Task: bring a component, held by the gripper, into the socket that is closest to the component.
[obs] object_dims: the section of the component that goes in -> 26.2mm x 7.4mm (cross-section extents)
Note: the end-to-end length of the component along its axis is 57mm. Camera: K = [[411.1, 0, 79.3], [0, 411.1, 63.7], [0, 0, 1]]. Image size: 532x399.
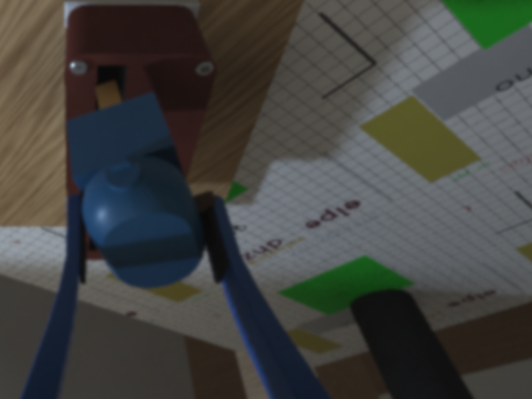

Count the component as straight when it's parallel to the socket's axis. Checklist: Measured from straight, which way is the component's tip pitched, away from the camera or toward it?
The tip is pitched 3° away from the camera.
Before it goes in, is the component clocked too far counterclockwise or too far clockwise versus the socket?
counterclockwise
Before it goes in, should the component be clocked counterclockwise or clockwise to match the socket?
clockwise
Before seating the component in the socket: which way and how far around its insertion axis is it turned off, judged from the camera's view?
counterclockwise 20°
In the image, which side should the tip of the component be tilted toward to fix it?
Right
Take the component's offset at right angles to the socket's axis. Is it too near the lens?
Yes
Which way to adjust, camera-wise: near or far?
Far.
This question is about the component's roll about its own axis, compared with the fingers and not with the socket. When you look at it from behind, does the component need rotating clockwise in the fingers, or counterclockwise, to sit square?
clockwise
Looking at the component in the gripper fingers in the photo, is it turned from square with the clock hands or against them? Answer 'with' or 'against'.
against
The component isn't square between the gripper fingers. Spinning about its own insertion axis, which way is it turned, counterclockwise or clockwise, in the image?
counterclockwise
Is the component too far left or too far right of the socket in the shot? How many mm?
Right, 1.4 mm
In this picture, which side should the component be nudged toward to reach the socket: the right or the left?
It should be nudged toward the left.
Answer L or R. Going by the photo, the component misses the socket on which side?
R
